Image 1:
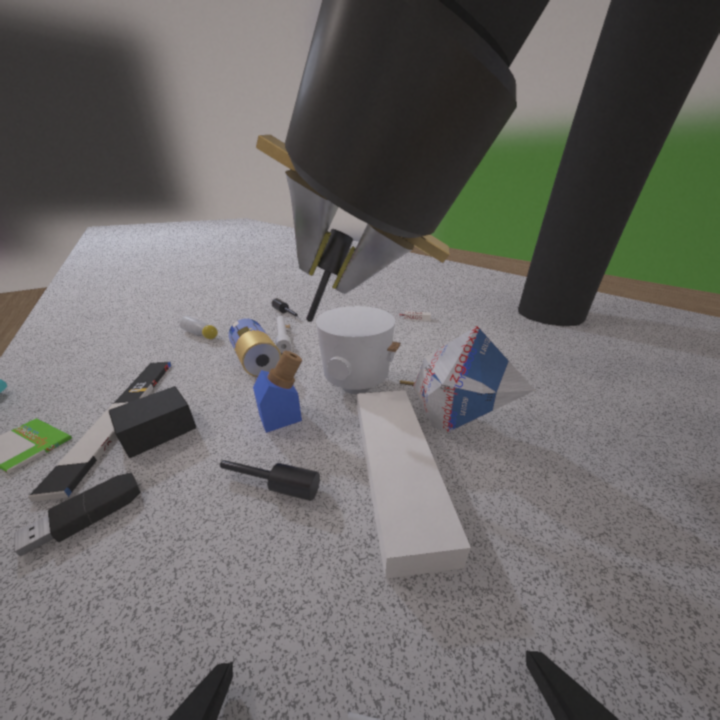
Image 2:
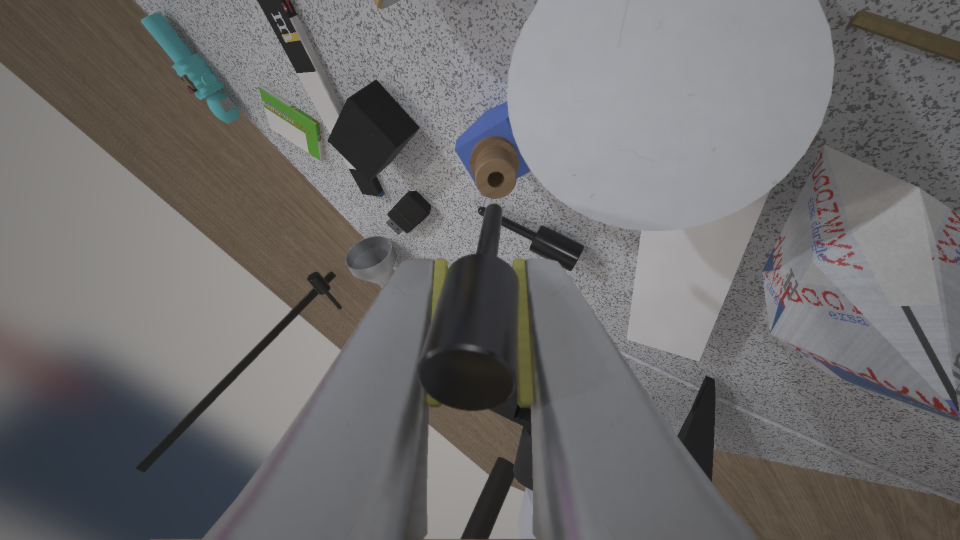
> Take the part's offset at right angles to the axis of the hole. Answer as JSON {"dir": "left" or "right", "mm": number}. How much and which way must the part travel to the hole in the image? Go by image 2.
{"dir": "right", "mm": 1}

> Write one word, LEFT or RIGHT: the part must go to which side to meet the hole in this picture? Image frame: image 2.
RIGHT

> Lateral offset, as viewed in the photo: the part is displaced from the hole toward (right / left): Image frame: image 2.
Left

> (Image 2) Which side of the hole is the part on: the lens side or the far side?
the lens side

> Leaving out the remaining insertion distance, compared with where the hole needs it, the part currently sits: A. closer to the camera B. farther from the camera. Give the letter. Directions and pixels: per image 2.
A

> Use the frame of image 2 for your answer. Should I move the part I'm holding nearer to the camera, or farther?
I should move it farther.

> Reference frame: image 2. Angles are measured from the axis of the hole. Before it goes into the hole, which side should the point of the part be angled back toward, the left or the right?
It should be angled back toward the left.

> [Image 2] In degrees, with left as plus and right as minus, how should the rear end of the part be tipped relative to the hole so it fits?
-6°
